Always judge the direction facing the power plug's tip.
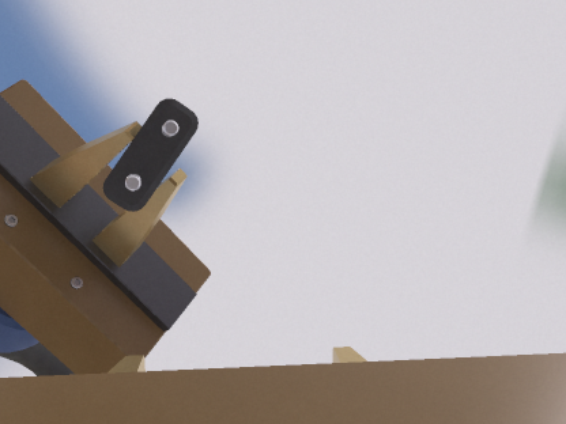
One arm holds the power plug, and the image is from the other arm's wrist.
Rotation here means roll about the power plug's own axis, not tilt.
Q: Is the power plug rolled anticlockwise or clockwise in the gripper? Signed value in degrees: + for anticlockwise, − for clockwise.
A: 13.3
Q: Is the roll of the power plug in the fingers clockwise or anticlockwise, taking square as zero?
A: anticlockwise
